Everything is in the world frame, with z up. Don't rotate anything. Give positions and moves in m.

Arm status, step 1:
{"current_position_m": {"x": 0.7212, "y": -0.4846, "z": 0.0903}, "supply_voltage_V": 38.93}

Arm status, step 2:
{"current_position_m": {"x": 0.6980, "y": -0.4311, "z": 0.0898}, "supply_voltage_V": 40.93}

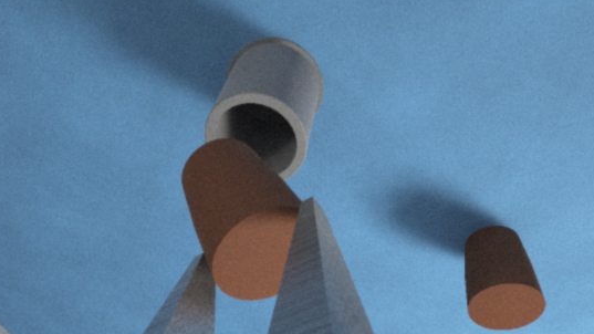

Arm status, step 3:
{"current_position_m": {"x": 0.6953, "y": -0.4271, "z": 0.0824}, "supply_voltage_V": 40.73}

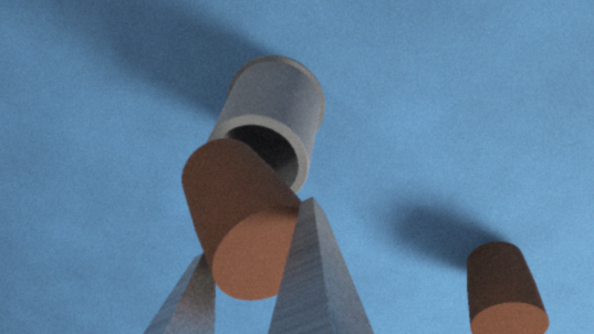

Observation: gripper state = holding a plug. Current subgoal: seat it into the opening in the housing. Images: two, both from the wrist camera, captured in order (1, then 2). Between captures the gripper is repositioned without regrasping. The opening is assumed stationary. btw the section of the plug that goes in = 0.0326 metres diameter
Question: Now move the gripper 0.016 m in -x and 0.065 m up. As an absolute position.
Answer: {"x": 0.6793, "y": -0.4271, "z": 0.1474}
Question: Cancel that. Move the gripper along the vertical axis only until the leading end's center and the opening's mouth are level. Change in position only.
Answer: {"x": 0.0000, "y": 0.0000, "z": -0.0196}
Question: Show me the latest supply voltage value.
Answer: 40.73 V
